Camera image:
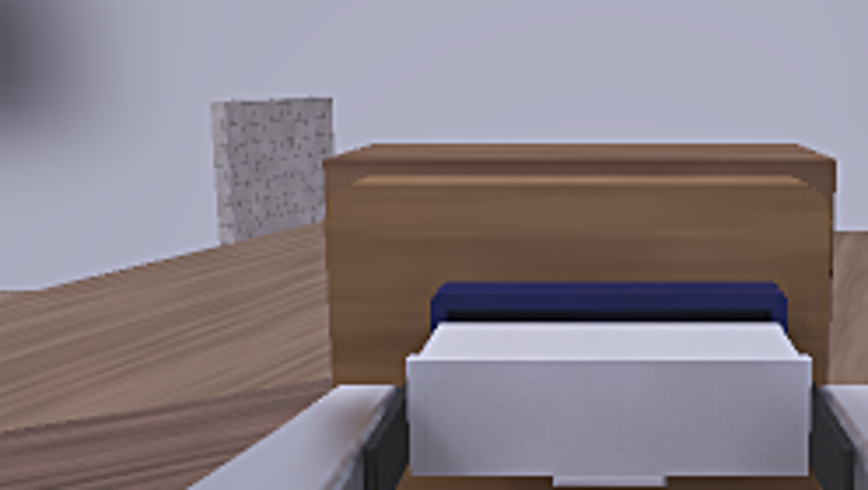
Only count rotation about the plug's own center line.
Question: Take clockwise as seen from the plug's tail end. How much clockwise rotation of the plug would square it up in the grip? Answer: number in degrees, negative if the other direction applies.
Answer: 0

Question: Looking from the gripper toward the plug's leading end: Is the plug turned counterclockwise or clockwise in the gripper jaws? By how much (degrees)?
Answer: 0°
